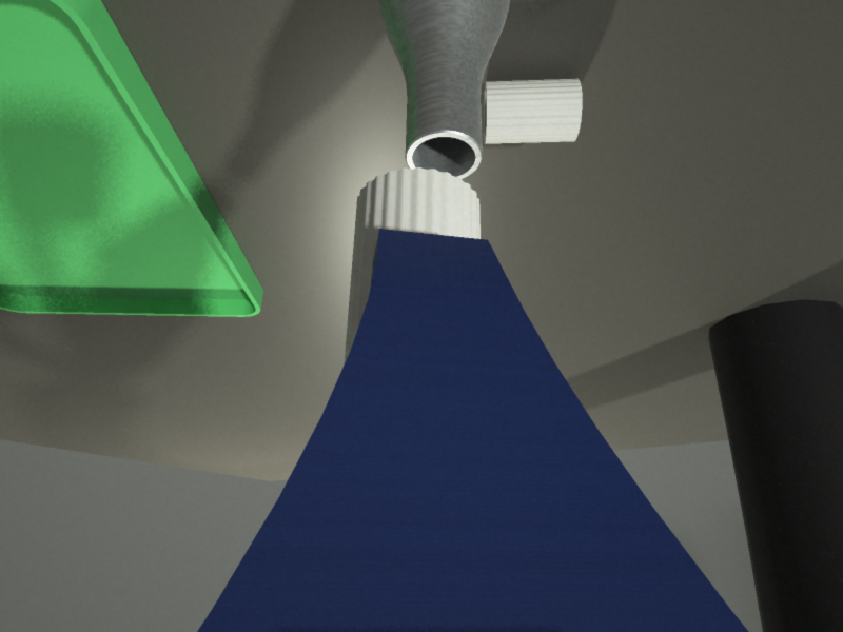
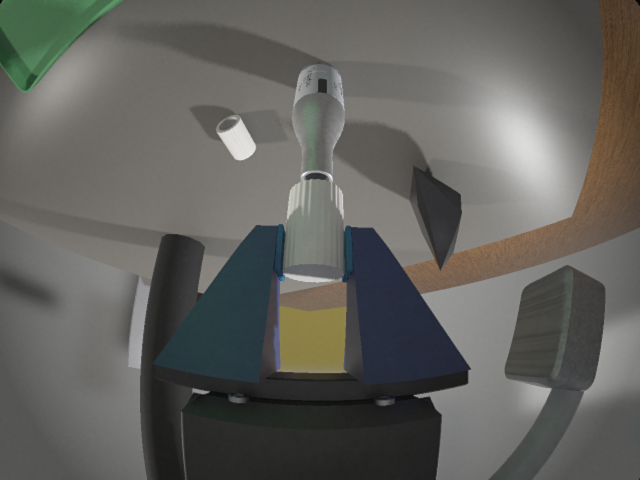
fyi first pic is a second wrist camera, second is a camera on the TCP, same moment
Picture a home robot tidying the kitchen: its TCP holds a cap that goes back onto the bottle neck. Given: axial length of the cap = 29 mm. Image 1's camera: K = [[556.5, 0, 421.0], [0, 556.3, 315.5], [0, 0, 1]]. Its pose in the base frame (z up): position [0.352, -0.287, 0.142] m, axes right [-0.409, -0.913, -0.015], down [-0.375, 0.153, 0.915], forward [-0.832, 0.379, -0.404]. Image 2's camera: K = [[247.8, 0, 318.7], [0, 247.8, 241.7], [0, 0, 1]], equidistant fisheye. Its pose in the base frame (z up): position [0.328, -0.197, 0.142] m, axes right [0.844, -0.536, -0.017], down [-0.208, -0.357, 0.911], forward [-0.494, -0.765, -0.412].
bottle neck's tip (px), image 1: [443, 158]
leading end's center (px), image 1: [418, 206]
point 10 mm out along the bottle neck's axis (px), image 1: [443, 210]
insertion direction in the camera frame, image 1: [0.02, -0.91, 0.40]
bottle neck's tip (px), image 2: [316, 180]
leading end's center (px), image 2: [316, 195]
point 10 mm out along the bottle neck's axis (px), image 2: [315, 202]
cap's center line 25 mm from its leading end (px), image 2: [313, 262]
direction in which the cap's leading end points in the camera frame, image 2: [0.02, -0.91, 0.42]
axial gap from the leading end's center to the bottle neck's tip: 9.9 mm
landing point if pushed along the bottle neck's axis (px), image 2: [316, 174]
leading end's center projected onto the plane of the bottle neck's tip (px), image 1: [419, 155]

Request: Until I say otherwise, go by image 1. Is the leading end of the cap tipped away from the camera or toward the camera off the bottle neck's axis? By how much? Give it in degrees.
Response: toward, 0.4°

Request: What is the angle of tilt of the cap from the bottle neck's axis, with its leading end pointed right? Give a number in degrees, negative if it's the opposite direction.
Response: 0.3

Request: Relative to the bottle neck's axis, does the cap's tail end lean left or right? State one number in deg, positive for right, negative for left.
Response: -0.3

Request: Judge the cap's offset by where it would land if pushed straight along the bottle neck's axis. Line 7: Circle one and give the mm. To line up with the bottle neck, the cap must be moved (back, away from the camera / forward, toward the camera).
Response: Back, away from the camera, 0.8 mm

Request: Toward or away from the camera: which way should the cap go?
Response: Away from the camera

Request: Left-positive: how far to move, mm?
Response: -3.9 mm

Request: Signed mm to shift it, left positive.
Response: -3.9 mm
